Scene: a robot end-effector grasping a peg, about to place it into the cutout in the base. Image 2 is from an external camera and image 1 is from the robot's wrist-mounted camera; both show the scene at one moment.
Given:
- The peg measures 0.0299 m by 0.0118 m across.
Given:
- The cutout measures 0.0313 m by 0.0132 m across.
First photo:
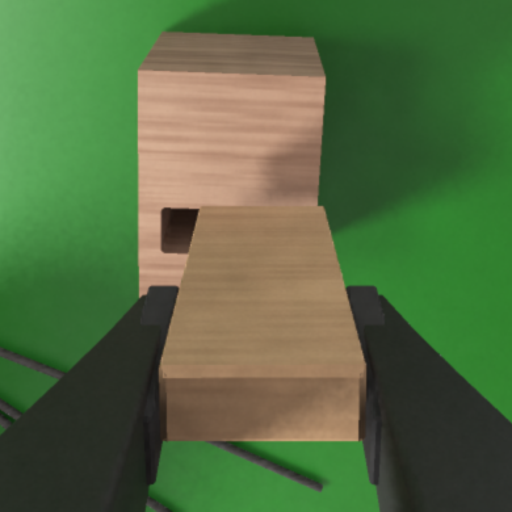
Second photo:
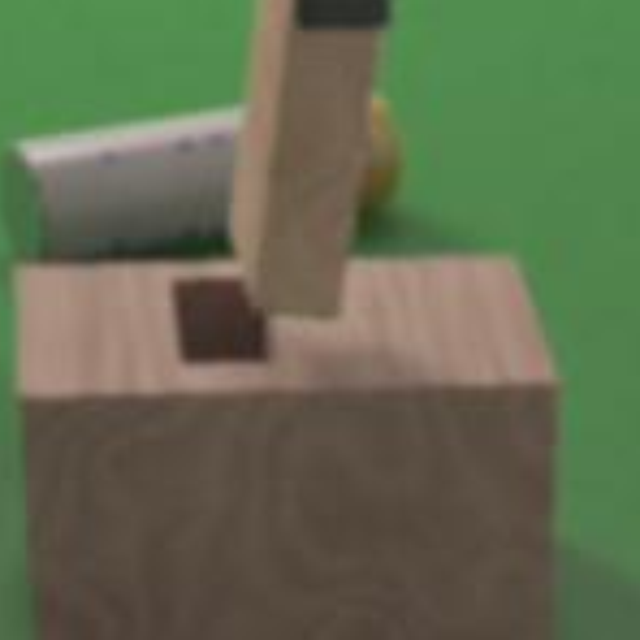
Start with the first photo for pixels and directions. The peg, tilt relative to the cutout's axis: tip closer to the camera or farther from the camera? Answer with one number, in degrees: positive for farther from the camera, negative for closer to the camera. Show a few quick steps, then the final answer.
Tip at [262, 227]
50 mm back along its center line: [262, 342]
If it were straight, that would be at [261, 379]
The difference has a component of 34.8 px closer to the camera
At about 5.05 px/mm, that's 34.8 / 5.05 = 6.9 mm
Its back end leans asin(6.9 / 50) = 8° that way, so its tip points farther from the camera
So: 8
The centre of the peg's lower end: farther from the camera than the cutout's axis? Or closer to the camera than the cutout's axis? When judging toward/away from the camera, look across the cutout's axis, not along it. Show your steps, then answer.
The first photo: tip at [262, 227], cutout at [220, 232]
The second photo: tip at [282, 277], cutout at [222, 319]
Let g be the gap along the axis, d the offset away from the first photo's camera, and s the offset to the right in the first photo
s ≈ 10.2 mm
In the first photo it looks -2.2 mm out along the axis: 0.51 g + 0.86 d - 0.05 s = -2.2
In the second photo it looks 5.5 mm out along the axis: 0.93 g - 0.01 d - 0.38 s = 5.5
Solving: g = 10.0 mm, d = -7.9 mm
So: Closer
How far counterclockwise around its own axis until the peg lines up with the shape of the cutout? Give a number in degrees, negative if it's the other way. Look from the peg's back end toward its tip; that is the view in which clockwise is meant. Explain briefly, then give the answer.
Across its tip, its midline runs from [203, 227] to [320, 227]
Matched to the cutout, that would run from [203, 225] to [320, 229]
So it's rolled about 2° counterclockwise
So: -2
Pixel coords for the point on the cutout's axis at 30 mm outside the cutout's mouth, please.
[212, 305]
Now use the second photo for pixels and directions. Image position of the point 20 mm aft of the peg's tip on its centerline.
[301, 134]
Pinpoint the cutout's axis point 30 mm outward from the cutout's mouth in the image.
[218, 107]
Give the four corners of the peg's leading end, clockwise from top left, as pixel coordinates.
[233, 235], [307, 243], [334, 322], [255, 314]
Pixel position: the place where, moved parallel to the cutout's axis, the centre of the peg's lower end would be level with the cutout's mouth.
[283, 347]
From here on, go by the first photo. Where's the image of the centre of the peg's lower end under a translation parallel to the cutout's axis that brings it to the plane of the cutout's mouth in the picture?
[262, 207]
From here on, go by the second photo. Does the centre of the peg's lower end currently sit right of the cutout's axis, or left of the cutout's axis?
Right
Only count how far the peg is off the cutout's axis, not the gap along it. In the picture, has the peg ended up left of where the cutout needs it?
No
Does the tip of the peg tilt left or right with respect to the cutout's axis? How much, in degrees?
8 degrees left
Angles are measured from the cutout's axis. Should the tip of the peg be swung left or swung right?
It should be swung right.
